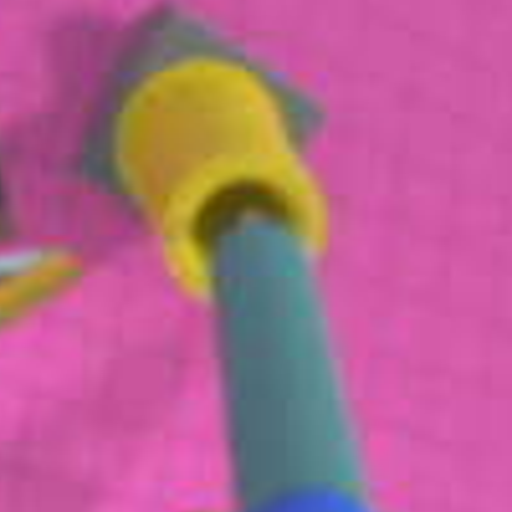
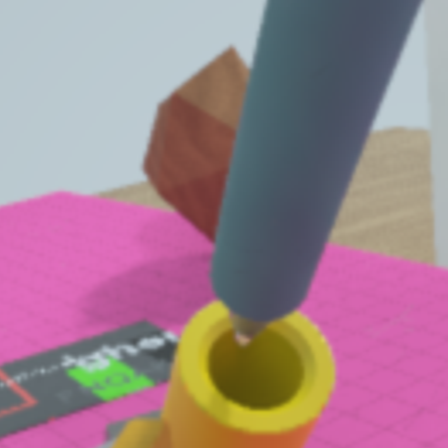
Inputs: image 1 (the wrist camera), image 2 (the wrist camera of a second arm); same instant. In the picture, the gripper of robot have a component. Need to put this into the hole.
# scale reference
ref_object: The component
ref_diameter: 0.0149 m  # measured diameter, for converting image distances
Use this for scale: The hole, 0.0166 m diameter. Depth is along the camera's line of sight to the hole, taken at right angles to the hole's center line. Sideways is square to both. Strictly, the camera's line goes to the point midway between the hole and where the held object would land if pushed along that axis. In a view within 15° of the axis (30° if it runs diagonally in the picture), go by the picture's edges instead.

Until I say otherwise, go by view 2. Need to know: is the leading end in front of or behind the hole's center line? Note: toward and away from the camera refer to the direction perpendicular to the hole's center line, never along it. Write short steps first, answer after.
View 2: leading end at x=242, y=339, hole at x=257, y=361
View 1: leading end at x=249, y=216, hole at x=243, y=232
Let g be the gap along the axis, d the offset away from view 2's camera, and s the offset to the right in view 2
s ≈ -3.5 mm
In view 2 it looks 2.4 mm out along the axis: 0.56 g + 0.83 d + 0.02 s = 2.4
In view 1 it looks 1.9 mm across the axis (right is positive): 0.98 d - 0.21 s = 1.9
Solving: g = 2.6 mm, d = 1.2 mm
Answer: behind

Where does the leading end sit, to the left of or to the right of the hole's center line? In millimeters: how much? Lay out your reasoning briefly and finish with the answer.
Leading end at x=242, y=339, hole at x=257, y=361
Gap along the axis ≈ 2.6 mm
Pushed straight in, it lands at x=239, y=348
Its miss has a component of 21.5 px to the left
Scale that way ≈ 6.05 px/mm
Offset = 21.5 / 6.05 = 3.6 mm
Answer: 3.6 mm left

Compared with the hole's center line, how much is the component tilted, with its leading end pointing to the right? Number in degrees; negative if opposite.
2

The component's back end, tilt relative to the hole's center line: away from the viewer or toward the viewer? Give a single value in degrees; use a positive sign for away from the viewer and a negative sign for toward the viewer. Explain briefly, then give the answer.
Leading end at x=242, y=339
50 mm back along its center line: x=295, y=152
If it were straight, that would be at x=322, y=122
The difference has a component of 34.9 px toward the viewer
At about 5.59 px/mm, that's 34.9 / 5.59 = 6.2 mm
Its back end leans asin(6.2 / 50) = 7° that way, so its leading end points away from the viewer
Answer: -7

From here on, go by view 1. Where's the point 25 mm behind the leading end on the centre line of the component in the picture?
x=261, y=282

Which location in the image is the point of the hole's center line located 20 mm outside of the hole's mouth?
x=269, y=284

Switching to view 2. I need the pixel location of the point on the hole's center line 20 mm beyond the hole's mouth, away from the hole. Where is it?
x=285, y=291

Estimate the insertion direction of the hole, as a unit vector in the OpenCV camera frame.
[-0.33, 0.51, 0.79]

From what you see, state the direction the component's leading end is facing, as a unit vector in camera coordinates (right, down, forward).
[-0.28, 0.42, 0.86]

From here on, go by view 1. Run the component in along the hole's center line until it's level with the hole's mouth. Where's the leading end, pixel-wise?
x=246, y=210
